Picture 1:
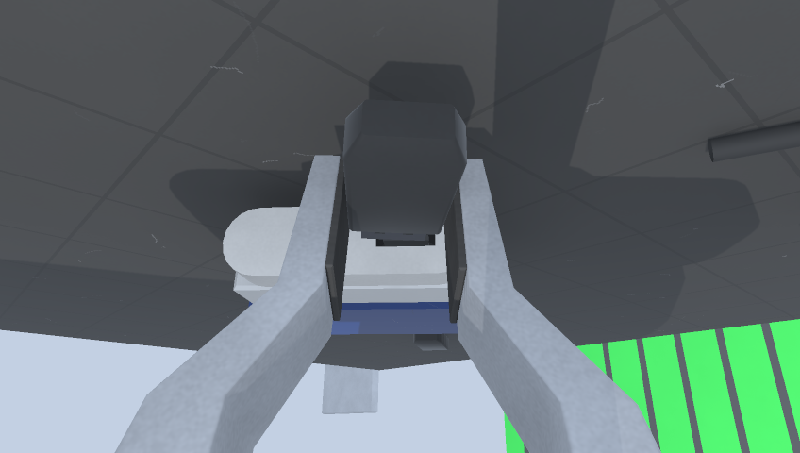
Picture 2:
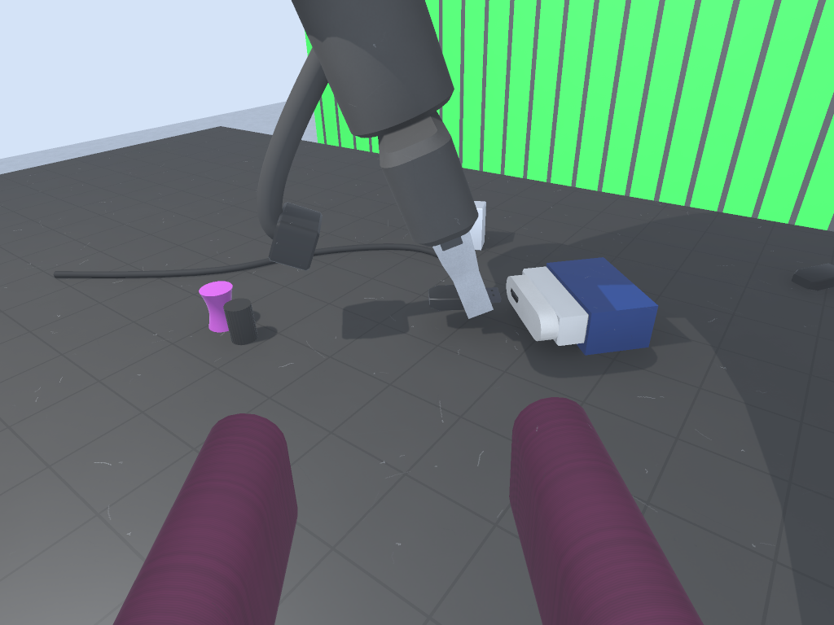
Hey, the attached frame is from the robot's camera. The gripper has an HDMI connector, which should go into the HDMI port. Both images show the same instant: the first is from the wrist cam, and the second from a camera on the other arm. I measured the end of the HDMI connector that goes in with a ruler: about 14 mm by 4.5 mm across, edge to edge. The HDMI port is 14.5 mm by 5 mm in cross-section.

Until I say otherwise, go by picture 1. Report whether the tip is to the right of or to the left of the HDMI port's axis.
Left
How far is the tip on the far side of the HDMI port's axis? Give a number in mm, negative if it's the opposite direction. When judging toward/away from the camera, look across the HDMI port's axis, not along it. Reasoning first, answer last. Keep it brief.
Picture 1: tip at (393, 230), HDMI port at (405, 236)
Picture 2: tip at (499, 295), HDMI port at (514, 295)
Let g be the gap along the axis, d the offset away from picture 1's camera, and s the offset to the right in picture 1
s ≈ -2.5 mm
In picture 1 it looks 1.9 mm out along the axis: 0.36 g + 0.93 d + 0.03 s = 1.9
In picture 2 it looks 9.3 mm out along the axis: 0.95 g + 0.1 d + 0.3 s = 9.3
Solving: g = 10.8 mm, d = -2.1 mm
Answer: -2.1
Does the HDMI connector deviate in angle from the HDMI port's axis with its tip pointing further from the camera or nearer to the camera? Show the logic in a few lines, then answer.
If it were straight, the HDMI connector would be seen about 22° from end-on
It's seen about 21° from end-on
Its back end leans 22 - 21 = 1° nearer to the camera, so its tip points further from the camera
Answer: Further
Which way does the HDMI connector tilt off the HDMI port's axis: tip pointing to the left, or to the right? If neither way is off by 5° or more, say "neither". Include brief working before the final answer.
Tip at (393, 230)
30 mm back along its center line: (402, 166)
If it were straight, that would be at (377, 165)
The difference has a component of 24.2 px to the right
At about 5.88 px/mm, that's 24.2 / 5.88 = 4.1 mm
Its back end leans asin(4.1 / 30) = 8° that way, so its tip points to the left
Answer: Left
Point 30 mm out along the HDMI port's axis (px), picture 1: (394, 181)
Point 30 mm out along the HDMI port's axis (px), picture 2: (468, 300)
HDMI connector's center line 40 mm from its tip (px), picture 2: (435, 297)
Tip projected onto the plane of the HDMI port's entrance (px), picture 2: (515, 293)
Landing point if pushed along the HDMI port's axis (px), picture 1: (397, 246)
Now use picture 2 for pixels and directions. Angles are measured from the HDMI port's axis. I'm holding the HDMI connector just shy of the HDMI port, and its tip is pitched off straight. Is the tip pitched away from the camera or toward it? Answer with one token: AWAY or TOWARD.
TOWARD
